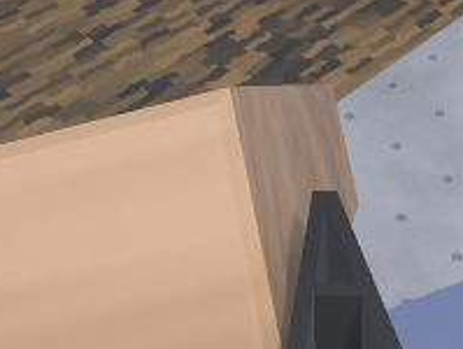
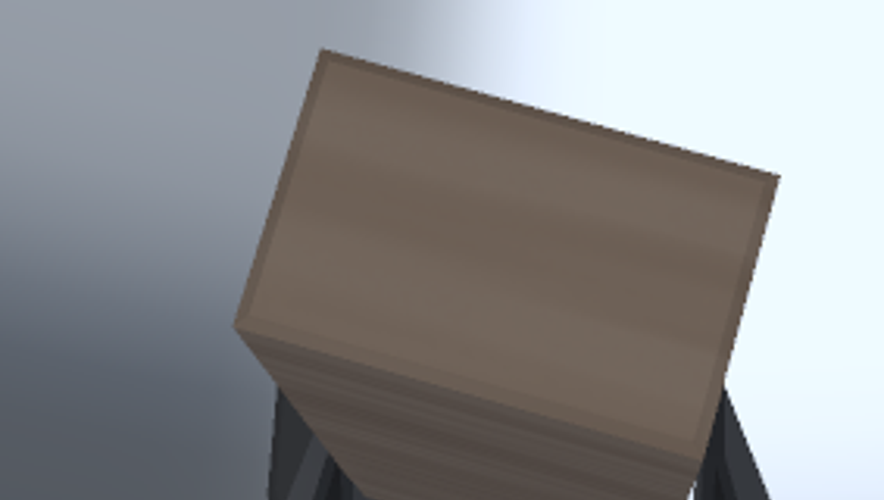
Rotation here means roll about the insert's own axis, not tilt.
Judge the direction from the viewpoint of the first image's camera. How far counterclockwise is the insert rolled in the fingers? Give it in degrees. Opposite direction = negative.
14
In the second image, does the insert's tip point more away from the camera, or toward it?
Toward
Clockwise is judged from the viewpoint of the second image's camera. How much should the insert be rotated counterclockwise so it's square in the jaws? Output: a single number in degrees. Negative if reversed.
14
